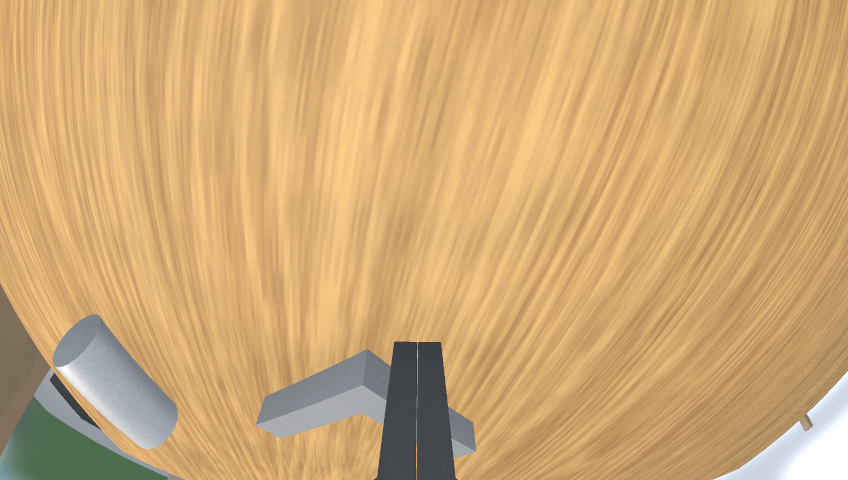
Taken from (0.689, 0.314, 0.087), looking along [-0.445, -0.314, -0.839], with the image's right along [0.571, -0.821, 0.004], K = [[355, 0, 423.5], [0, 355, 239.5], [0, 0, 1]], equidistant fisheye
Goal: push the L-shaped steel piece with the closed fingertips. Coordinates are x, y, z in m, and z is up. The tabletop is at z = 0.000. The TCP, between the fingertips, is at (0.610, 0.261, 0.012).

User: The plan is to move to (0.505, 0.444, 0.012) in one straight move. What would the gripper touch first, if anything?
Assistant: Nothing

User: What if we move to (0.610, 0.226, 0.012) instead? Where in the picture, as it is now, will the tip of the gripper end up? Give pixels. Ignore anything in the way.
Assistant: (493, 386)

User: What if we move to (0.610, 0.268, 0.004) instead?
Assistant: (401, 332)

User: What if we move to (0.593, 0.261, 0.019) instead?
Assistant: (390, 395)
